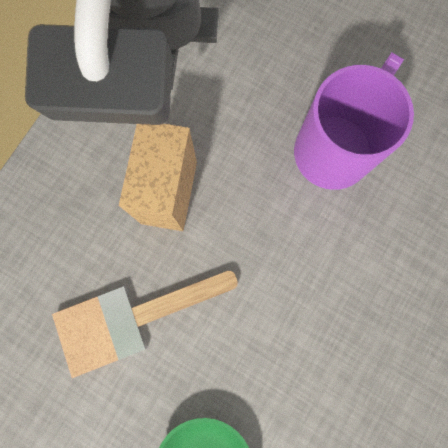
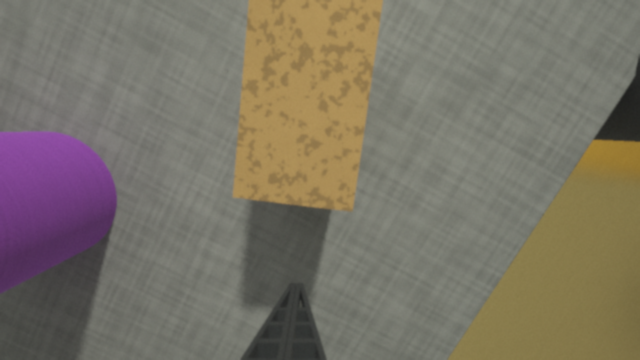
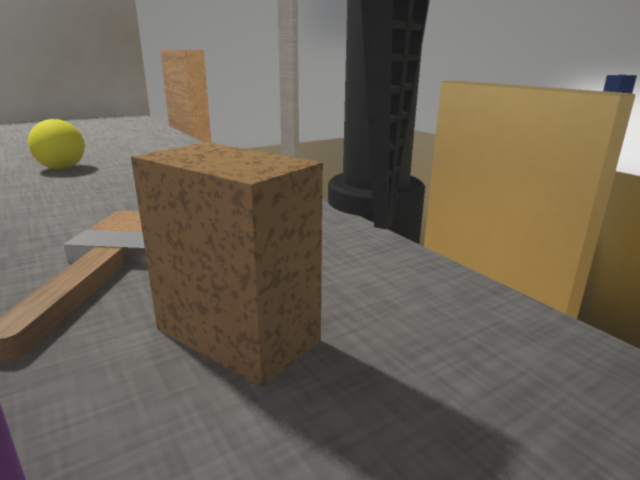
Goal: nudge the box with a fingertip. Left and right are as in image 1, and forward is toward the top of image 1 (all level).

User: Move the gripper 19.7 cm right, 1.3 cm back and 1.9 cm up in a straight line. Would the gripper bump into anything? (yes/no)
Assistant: yes
